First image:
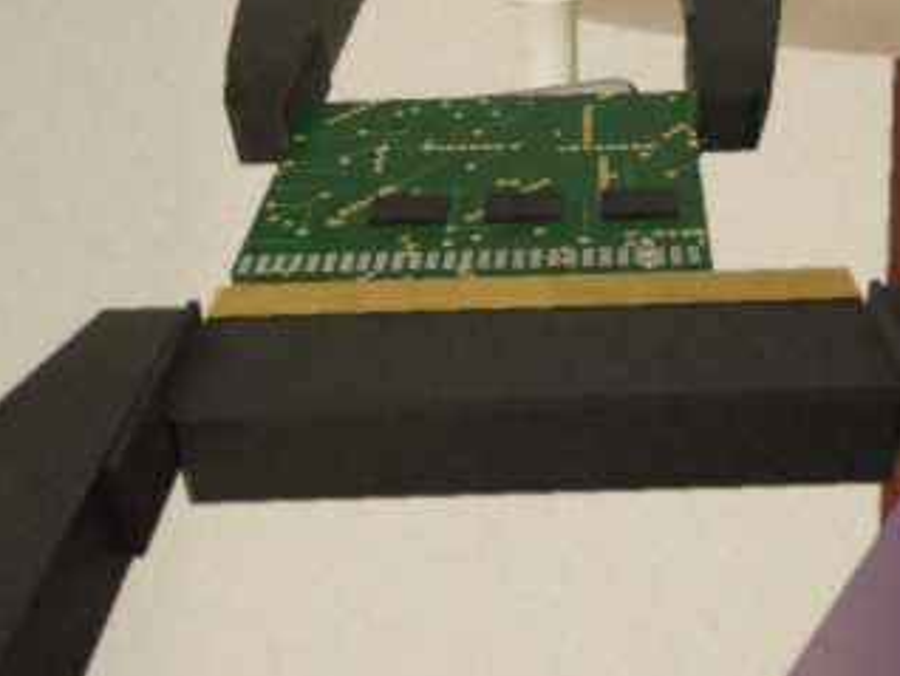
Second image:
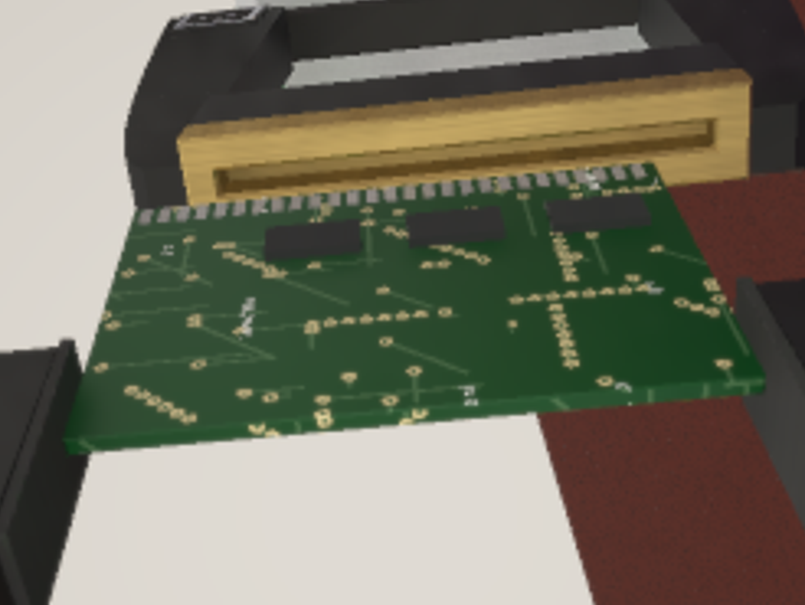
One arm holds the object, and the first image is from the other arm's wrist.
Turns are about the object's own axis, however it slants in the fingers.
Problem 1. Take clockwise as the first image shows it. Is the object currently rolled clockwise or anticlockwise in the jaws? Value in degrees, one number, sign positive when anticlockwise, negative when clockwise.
0
